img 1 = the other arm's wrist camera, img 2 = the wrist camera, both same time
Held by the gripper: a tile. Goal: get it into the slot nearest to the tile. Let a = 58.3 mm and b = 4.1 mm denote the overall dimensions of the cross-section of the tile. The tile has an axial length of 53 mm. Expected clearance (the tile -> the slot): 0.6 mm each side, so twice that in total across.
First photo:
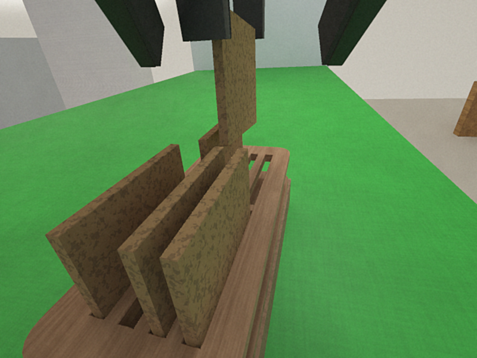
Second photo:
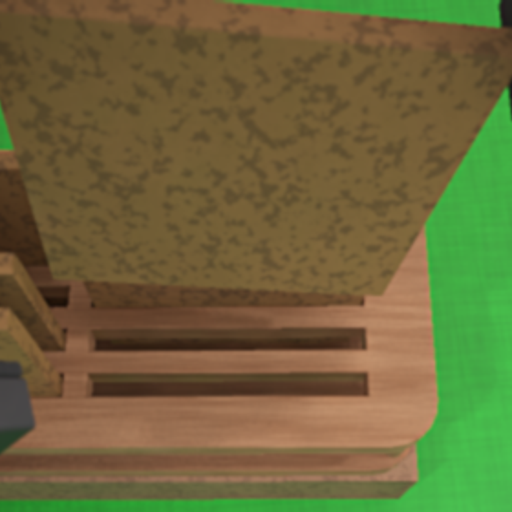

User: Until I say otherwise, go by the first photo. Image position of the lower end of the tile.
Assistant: (241, 132)
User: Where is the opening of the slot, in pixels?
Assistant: (243, 173)
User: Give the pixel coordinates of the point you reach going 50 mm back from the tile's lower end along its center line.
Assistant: (237, 25)
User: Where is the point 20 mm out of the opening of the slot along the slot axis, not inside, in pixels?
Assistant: (242, 142)
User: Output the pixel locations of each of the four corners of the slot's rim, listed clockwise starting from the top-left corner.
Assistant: (250, 153), (258, 153), (233, 202), (223, 200)
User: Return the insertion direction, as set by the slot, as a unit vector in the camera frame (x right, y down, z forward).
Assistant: [0.05, 0.87, 0.50]
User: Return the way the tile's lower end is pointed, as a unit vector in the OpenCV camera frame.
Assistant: [0.05, 0.92, 0.39]
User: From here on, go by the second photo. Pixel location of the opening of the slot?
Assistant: (226, 338)
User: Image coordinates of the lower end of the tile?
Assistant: (221, 278)
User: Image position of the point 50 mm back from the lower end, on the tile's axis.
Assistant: (255, 40)
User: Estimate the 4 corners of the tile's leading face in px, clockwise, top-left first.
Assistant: (55, 258), (380, 276), (381, 296), (53, 279)
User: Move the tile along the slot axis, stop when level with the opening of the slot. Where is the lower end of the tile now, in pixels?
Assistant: (226, 338)
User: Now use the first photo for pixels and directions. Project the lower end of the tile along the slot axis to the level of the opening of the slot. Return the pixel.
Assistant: (243, 173)
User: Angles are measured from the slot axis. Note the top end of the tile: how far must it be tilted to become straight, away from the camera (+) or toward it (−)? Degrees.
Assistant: -7°
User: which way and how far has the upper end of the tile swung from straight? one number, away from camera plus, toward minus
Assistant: +7°
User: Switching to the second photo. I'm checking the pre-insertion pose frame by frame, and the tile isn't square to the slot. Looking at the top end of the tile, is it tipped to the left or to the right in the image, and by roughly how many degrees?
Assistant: To the right, about 7°
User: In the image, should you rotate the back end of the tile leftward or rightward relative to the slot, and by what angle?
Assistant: Leftward, 7°
